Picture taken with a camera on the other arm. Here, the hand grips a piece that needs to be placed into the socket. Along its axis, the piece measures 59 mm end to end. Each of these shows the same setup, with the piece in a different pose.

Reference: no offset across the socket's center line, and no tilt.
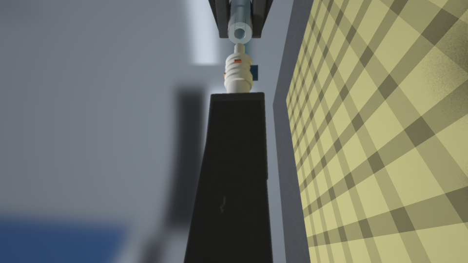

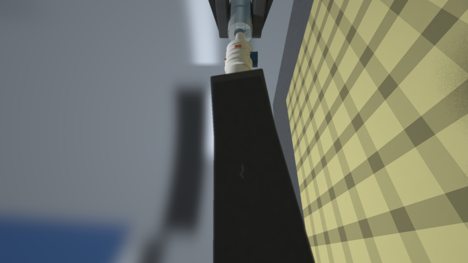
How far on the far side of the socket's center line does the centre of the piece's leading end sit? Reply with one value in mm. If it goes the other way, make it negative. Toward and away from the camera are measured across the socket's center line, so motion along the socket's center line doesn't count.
0.0
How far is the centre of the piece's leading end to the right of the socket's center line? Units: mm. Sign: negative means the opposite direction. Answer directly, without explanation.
0.3
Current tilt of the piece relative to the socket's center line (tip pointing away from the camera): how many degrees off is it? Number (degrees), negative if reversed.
2
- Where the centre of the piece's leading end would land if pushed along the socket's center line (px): (240,34)

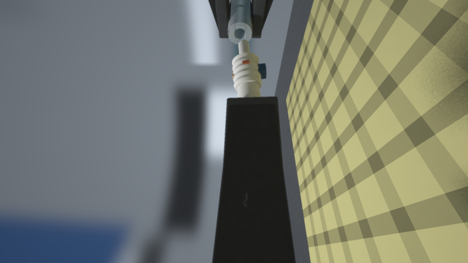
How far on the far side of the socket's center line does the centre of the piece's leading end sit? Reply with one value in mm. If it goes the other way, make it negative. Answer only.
-1.4
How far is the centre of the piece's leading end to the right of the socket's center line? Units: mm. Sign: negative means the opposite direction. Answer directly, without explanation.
1.9
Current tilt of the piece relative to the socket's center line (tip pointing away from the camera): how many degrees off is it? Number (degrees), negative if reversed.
-7
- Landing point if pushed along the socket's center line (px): (243,31)

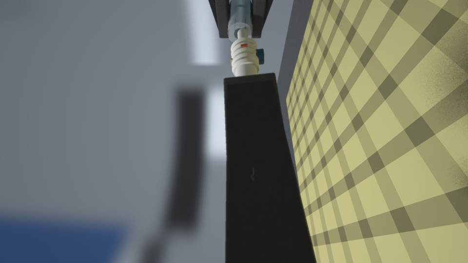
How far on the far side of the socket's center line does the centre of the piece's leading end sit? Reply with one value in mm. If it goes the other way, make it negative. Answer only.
-1.6
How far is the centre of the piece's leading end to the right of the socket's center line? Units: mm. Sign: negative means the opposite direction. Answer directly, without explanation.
1.3
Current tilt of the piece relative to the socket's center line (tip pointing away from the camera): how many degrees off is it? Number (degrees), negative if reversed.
-2
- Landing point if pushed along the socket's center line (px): (242,31)

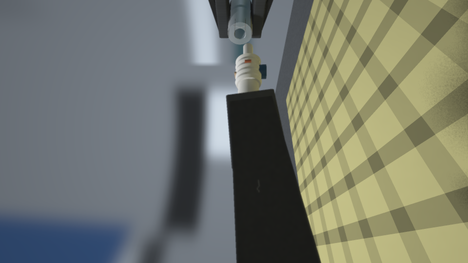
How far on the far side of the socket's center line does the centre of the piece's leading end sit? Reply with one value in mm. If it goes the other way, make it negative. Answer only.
4.3
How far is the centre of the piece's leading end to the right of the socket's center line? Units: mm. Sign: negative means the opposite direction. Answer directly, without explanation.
4.4
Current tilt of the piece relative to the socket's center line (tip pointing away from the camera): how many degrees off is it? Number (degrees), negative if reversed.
-2
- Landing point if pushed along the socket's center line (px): (248,41)

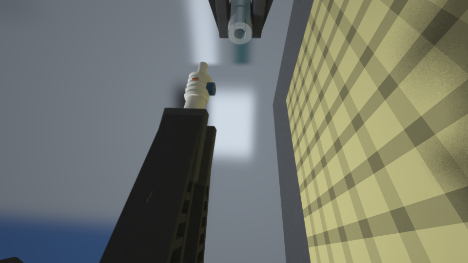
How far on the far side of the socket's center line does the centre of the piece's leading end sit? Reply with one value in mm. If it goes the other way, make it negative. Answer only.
16.5
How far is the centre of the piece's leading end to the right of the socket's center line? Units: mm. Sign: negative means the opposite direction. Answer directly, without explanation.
-18.4
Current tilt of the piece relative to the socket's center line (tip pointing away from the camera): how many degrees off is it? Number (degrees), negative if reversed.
-1
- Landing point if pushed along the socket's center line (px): (205,54)

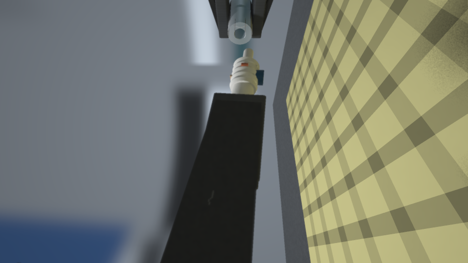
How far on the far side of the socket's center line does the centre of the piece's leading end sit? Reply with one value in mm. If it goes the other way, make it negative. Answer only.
3.1
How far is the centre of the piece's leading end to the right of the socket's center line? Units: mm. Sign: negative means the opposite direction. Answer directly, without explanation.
4.7
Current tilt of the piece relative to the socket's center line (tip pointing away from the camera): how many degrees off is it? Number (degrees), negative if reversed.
3
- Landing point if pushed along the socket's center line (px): (248,39)

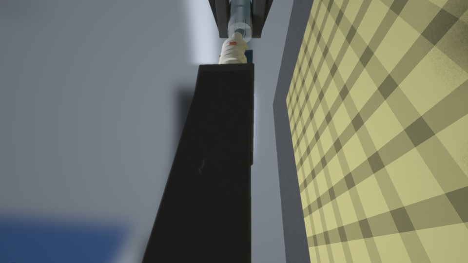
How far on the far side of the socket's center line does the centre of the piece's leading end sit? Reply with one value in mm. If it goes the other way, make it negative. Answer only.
0.1
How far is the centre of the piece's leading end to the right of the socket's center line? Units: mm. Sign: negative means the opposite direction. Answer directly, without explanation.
-1.3
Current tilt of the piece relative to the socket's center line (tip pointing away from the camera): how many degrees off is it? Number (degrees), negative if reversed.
6
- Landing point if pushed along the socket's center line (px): (237,34)
